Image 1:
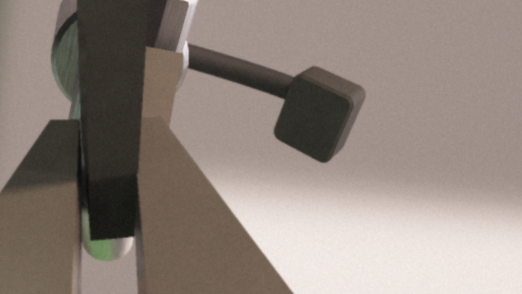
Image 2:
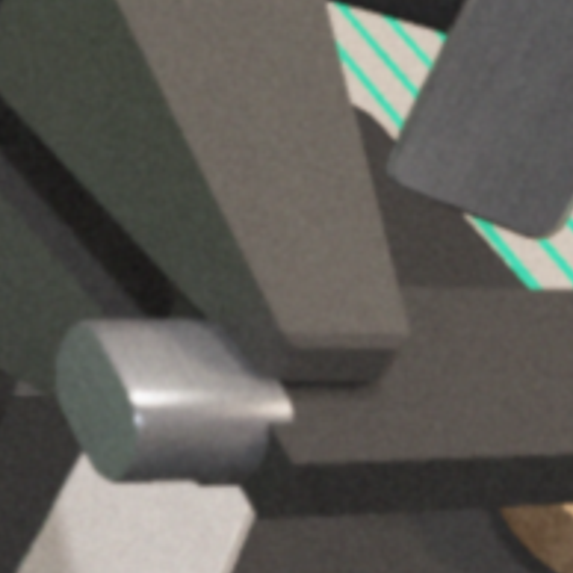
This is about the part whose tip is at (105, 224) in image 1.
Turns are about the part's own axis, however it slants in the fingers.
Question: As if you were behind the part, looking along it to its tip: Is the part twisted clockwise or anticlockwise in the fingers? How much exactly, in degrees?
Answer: Anticlockwise, 5°
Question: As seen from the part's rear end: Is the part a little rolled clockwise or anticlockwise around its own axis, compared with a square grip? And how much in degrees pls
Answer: Anticlockwise, 5°
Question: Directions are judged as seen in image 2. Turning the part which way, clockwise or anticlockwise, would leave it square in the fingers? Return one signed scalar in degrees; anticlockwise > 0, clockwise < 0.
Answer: +5
